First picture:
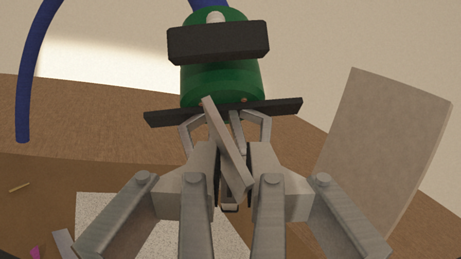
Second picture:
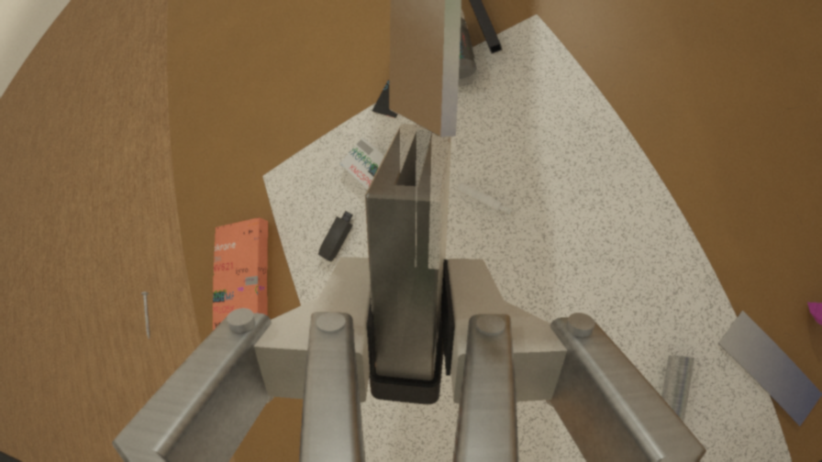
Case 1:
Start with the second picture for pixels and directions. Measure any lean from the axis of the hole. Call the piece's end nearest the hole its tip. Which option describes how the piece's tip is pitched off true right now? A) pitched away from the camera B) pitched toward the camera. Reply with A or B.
B

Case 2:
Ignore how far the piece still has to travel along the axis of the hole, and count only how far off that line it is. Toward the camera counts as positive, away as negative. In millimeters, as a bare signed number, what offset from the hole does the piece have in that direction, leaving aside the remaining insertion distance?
-6.5
